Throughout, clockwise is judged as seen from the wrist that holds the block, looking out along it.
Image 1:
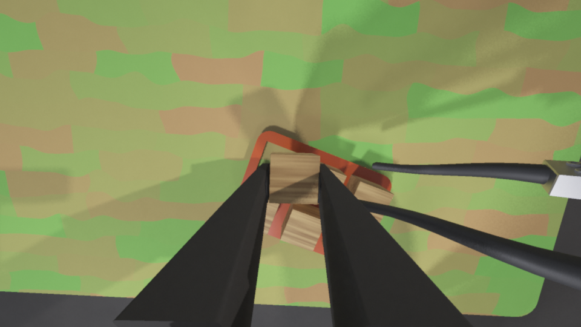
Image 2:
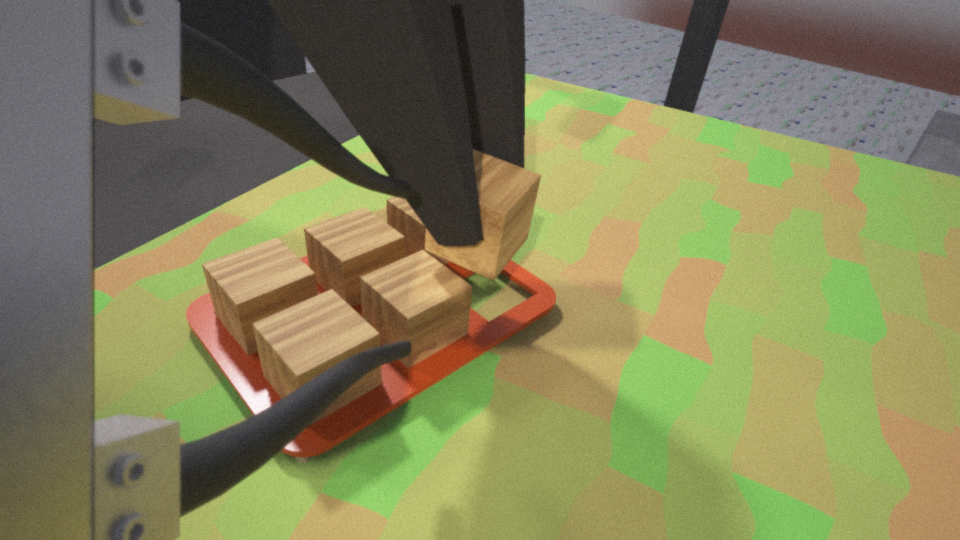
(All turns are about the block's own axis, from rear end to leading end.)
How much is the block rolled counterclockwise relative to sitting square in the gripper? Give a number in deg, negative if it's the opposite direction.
-2
